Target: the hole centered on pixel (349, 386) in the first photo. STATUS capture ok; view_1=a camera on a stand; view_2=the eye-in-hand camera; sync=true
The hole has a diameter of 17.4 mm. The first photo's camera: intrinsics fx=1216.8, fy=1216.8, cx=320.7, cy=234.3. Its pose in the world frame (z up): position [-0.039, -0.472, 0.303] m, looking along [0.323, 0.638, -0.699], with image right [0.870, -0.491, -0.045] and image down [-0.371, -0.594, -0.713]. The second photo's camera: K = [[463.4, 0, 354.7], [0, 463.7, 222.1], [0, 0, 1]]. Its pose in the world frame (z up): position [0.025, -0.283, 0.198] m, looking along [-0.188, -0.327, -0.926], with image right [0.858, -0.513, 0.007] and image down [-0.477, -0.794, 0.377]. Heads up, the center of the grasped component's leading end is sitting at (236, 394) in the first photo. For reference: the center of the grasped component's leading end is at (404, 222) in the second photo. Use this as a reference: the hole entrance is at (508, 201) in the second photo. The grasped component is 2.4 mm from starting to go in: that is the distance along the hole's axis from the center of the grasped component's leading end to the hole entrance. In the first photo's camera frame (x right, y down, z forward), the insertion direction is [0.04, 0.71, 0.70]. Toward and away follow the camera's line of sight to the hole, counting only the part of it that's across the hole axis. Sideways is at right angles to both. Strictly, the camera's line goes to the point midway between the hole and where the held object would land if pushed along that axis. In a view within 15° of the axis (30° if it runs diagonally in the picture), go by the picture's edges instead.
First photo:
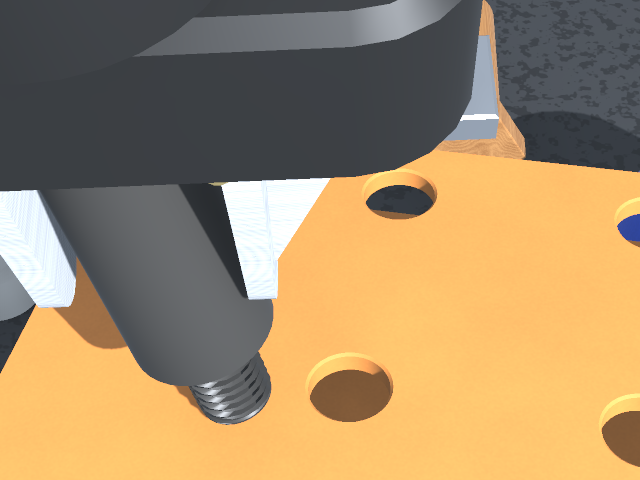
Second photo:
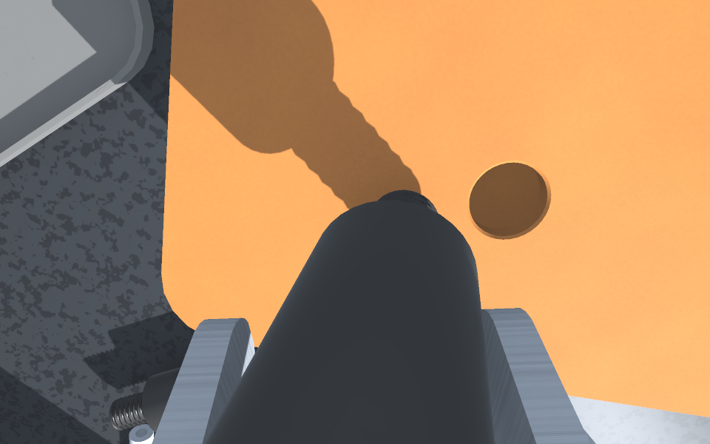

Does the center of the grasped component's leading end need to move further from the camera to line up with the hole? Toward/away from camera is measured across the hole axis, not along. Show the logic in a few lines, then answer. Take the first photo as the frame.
The first photo: tip at (236, 394), hole at (349, 386)
The second photo: tip at (404, 222), hole at (508, 201)
Let g be the gap along the axis, d the offset away from the first photo's camera, and s the offset to the right in the first photo
s ≈ -23.6 mm
In the first photo it looks -0.7 mm out along the axis: 0.62 g + 0.78 d + 0.06 s = -0.7
In the second photo it looks -11.3 mm out along the axis: 0.45 g - 0.7 d + 0.56 s = -11.3
Solving: g = 2.5 mm, d = -1.1 mm
Answer: Yes
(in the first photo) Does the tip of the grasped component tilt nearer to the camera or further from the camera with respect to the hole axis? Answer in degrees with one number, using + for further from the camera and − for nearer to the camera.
1
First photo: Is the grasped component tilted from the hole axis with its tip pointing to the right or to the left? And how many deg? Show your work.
Tip at (236, 394)
50 mm back along its center line: (157, 233)
If it were straight, that would be at (210, 221)
The difference has a component of 53.8 px to the left
At about 5.61 px/mm, that's 53.8 / 5.61 = 9.6 mm
Its back end leans asin(9.6 / 50) = 11° that way, so its tip points to the right
Answer: Right, 11°
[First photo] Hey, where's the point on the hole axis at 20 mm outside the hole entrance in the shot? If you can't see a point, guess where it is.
(346, 323)
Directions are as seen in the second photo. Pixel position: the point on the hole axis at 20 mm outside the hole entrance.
(543, 238)
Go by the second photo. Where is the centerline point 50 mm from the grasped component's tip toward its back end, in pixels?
(369, 387)
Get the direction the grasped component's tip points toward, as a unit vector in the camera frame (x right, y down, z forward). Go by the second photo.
[0.18, -0.41, 0.89]
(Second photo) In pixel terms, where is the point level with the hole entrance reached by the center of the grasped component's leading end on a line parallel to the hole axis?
(403, 218)
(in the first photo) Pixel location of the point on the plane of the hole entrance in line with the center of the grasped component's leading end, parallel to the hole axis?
(237, 402)
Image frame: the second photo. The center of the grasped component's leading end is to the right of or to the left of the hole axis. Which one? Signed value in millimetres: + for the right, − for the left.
-21.8
